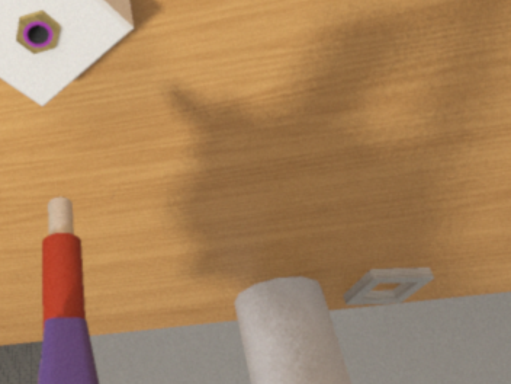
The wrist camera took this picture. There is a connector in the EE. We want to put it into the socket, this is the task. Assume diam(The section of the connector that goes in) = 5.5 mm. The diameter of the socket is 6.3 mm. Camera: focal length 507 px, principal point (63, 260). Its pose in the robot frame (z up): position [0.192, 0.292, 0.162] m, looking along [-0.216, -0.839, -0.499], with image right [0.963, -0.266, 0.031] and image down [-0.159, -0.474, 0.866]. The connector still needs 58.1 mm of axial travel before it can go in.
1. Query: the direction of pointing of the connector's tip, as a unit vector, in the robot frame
[0.00, 0.00, -1.00]
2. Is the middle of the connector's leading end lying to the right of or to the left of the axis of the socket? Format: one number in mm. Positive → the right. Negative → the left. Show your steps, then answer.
Tip at (60, 201), socket at (37, 34)
Gap along the axis ≈ 58.1 mm
Pushed straight in, it lands at (54, 35)
Its miss has a component of 16.7 px to the right
Scale that way ≈ 3.54 px/mm
Offset = 16.7 / 3.54 = 4.7 mm
Final answer: 4.7
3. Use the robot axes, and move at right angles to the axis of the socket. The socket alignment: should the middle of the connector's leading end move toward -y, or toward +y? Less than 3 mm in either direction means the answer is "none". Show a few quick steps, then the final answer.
Move to the right ≈ -4.7 mm, along [0.96, -0.28, 0.00]
Move further from the camera ≈ -0.4 mm, along [-0.28, -0.96, 0.00]
y: -4.7 × -0.28 + -0.4 × -0.96 = 1.7 mm
Final answer: none
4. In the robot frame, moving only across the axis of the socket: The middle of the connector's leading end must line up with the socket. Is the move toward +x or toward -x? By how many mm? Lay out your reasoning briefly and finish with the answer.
Move to the right ≈ -4.7 mm, along [0.96, -0.28, 0.00]
Move further from the camera ≈ -0.4 mm, along [-0.28, -0.96, 0.00]
x: -4.7 × 0.96 + -0.4 × -0.28 = -4.4 mm
Final answer: -x, 4.4 mm
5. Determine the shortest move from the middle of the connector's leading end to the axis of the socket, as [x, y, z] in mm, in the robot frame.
[-4.4, 1.6, 0.0]
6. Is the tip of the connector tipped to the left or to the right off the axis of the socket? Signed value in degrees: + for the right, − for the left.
0
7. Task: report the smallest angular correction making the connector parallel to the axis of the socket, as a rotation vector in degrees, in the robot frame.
[0, 0, 0]
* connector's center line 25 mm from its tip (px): (63, 302)
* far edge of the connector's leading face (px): (60, 206)
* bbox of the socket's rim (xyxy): [26, 24, 49, 44]
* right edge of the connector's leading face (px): (68, 201)
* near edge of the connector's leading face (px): (60, 196)
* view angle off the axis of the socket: 36 degrees
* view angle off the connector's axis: 53 degrees
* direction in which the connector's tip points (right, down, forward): [-0.03, -0.87, 0.50]
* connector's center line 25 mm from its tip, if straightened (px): (63, 302)
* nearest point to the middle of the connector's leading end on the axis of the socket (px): (39, 201)
